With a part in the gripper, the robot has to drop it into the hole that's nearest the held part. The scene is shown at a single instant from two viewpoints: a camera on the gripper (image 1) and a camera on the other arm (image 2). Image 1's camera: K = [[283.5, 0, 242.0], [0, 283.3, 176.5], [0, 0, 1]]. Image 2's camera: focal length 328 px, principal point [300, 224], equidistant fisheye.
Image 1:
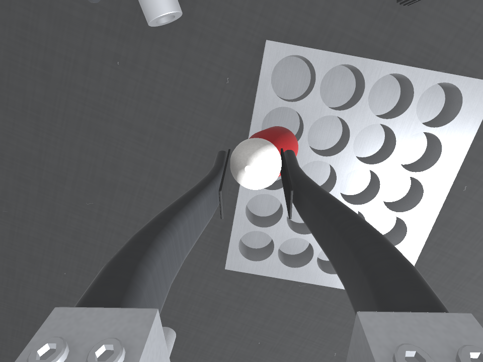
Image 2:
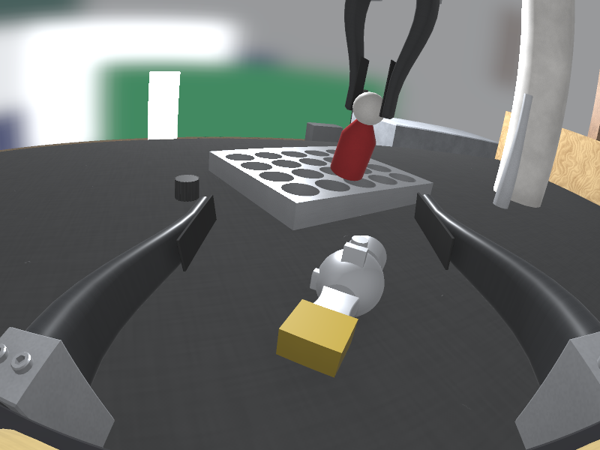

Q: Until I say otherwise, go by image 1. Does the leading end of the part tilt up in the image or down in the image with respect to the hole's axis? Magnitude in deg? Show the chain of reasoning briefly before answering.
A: Leading end at [277, 147]
50 mm back along its center line: [257, 162]
If it were straight, that would be at [285, 173]
The difference has a component of 9.6 px up in the image
At about 2.02 px/mm, that's 9.6 / 2.02 = 4.8 mm
Its rear end leans asin(4.8 / 50) = 6° that way, so its leading end points down in the image
Answer: Down, 6°
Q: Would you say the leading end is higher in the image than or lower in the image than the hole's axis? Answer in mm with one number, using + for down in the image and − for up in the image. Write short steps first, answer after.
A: Leading end at [277, 147], hole at [282, 128]
Gap along the axis ≈ 11.0 mm
Pushed straight in, it lands at [276, 143]
Its miss has a component of 15.1 px down in the image
Scale that way ≈ 1.49 px/mm
Offset = 15.1 / 1.49 = 10.1 mm
Answer: 10.1
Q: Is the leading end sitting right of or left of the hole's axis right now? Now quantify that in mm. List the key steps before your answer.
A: Leading end at [277, 147], hole at [282, 128]
Gap along the axis ≈ 11.0 mm
Pushed straight in, it lands at [276, 143]
Its miss has a component of 5.7 px left
Scale that way ≈ 1.51 px/mm
Offset = 5.7 / 1.51 = 3.8 mm
Answer: Left, 3.8 mm
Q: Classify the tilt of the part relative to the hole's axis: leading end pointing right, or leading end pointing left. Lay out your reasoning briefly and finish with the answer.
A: Leading end at [277, 147]
50 mm back along its center line: [257, 162]
If it were straight, that would be at [285, 173]
The difference has a component of 27.6 px left
At about 2.14 px/mm, that's 27.6 / 2.14 = 12.9 mm
Its rear end leans asin(12.9 / 50) = 15° that way, so its leading end points right
Answer: Right
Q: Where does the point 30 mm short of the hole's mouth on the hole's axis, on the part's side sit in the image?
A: [287, 138]
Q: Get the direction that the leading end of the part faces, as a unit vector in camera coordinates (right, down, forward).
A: [0.30, -0.24, 0.92]
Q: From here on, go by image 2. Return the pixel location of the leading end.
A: [346, 171]
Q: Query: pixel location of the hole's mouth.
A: [332, 185]
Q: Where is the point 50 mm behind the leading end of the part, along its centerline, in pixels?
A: [368, 112]
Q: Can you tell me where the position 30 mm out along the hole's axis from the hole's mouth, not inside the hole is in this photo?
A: [338, 147]
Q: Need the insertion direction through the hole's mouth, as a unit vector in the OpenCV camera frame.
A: [-0.12, 0.90, 0.42]
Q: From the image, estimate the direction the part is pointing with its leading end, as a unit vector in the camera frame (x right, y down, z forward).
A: [-0.24, 0.75, 0.62]
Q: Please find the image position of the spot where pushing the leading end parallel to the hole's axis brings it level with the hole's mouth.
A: [344, 184]
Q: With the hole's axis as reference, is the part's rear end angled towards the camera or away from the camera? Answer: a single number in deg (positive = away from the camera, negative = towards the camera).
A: -13
